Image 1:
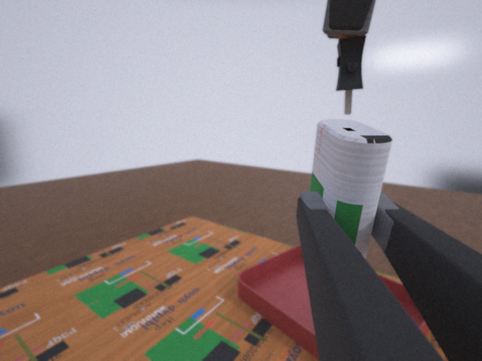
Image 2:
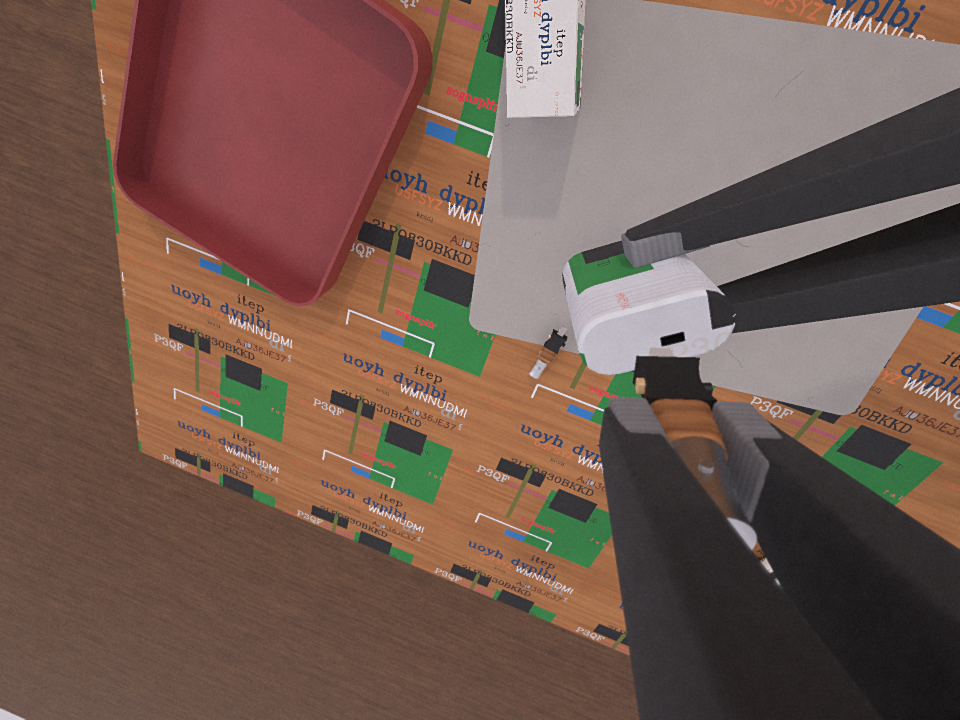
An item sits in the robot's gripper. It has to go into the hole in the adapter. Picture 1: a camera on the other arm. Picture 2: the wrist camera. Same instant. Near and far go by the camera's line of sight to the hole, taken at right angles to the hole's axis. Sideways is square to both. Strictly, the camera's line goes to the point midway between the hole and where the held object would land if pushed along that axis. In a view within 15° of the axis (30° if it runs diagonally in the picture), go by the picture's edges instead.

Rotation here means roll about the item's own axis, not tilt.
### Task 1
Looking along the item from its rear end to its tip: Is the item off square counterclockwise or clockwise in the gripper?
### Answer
counterclockwise
